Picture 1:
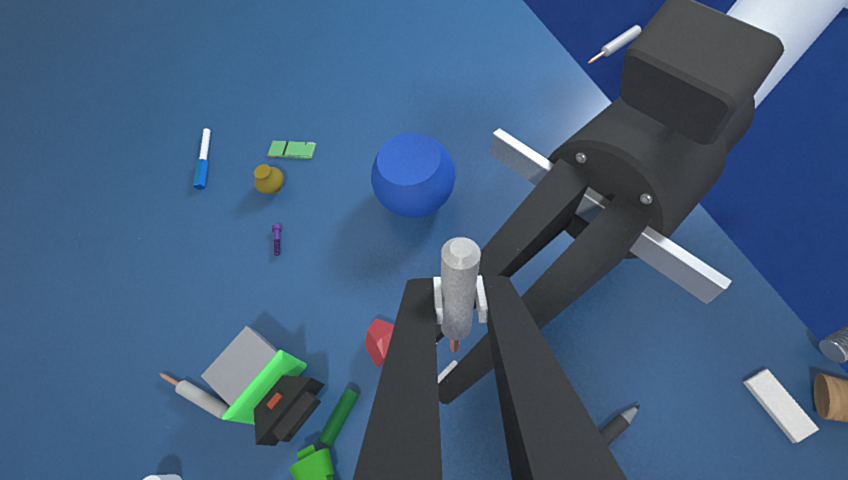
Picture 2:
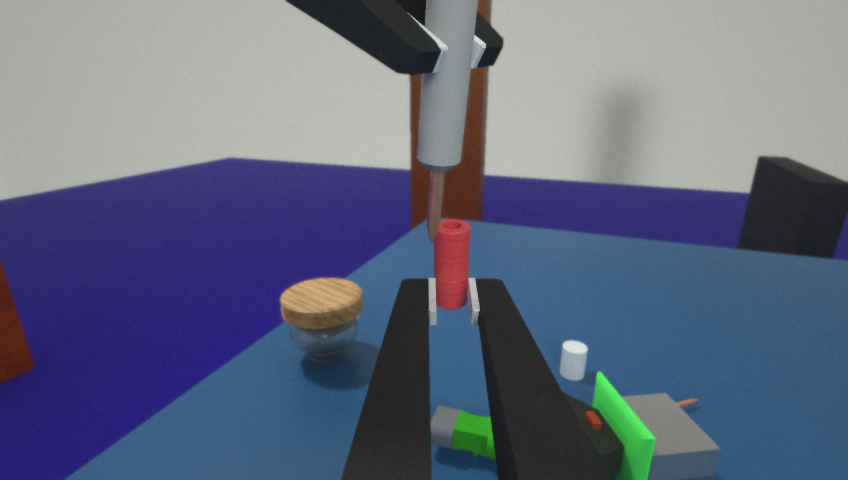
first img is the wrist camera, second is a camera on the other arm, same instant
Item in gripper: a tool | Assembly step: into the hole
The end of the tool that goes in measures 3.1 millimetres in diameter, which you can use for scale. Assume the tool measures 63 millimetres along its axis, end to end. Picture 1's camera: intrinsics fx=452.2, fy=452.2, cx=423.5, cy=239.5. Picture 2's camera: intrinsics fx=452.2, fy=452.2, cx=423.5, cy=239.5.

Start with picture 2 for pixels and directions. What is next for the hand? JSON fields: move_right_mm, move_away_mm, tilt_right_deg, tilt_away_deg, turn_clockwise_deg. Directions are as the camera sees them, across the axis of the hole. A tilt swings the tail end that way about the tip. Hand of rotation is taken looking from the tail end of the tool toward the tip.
{"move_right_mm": 5.0, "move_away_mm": 14.3, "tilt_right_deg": -4, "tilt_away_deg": 4, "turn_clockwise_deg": 0}
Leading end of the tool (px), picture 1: [454, 352]
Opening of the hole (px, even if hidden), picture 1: [413, 371]
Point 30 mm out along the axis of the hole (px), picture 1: [409, 344]
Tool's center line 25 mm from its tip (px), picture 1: [456, 320]
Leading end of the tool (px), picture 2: [431, 243]
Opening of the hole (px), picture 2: [452, 225]
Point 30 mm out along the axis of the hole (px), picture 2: [454, 110]
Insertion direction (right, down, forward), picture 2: [0.01, 0.90, 0.43]
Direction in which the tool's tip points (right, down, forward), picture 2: [-0.06, 0.87, 0.49]
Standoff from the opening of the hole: 1.5 mm
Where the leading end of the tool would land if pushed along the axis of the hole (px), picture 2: [431, 249]
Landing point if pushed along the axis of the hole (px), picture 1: [453, 354]
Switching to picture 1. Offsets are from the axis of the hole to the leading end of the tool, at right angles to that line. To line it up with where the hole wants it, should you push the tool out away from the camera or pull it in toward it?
Pull in
